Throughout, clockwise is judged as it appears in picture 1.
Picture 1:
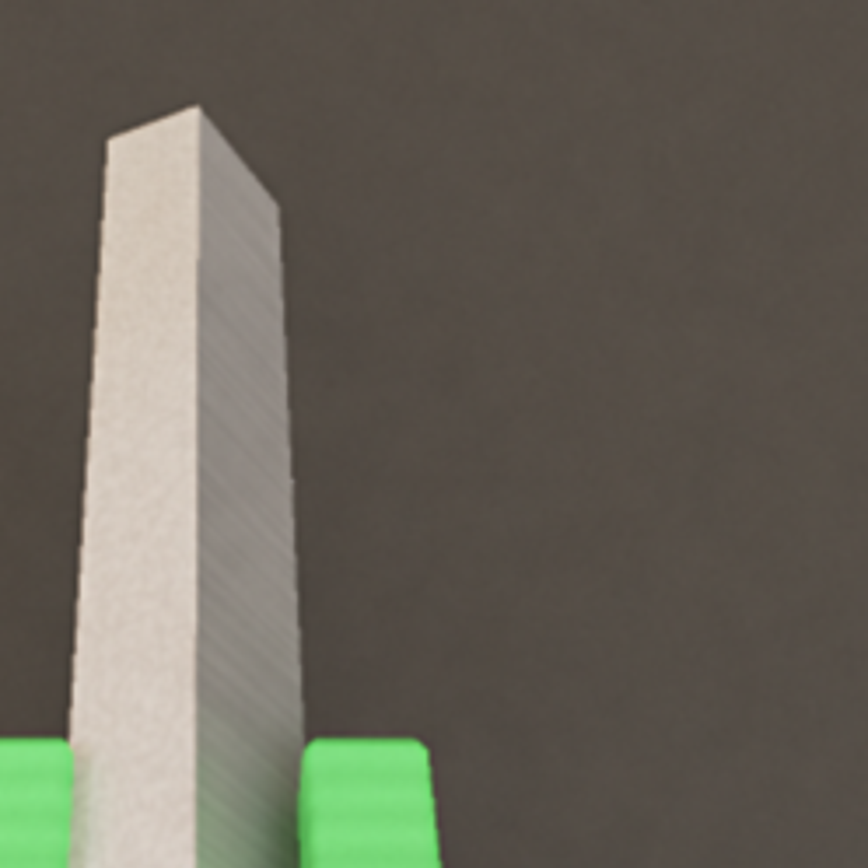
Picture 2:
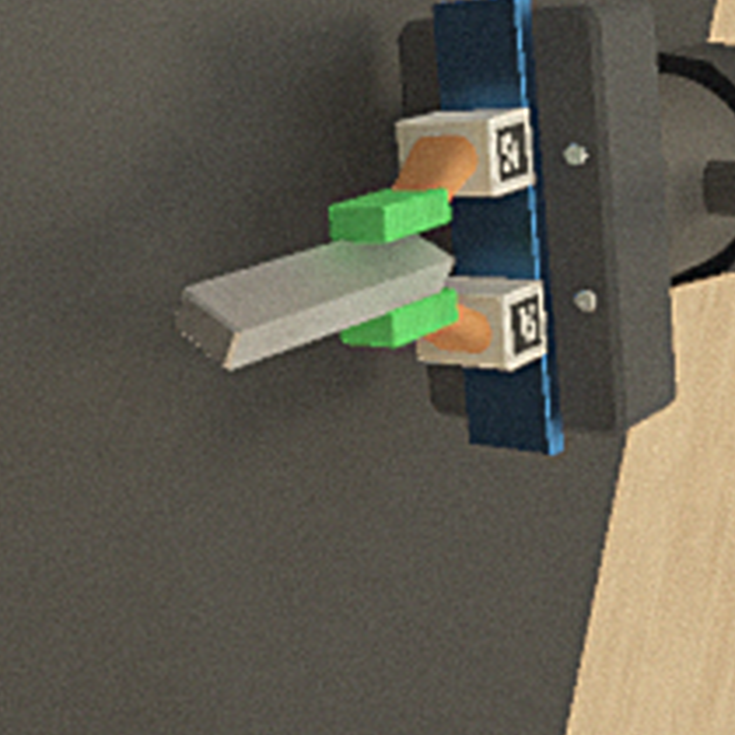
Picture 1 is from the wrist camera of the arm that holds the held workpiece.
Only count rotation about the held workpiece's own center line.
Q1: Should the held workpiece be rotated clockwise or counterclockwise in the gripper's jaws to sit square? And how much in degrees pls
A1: Clockwise, 29°

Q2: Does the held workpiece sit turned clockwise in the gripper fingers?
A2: No
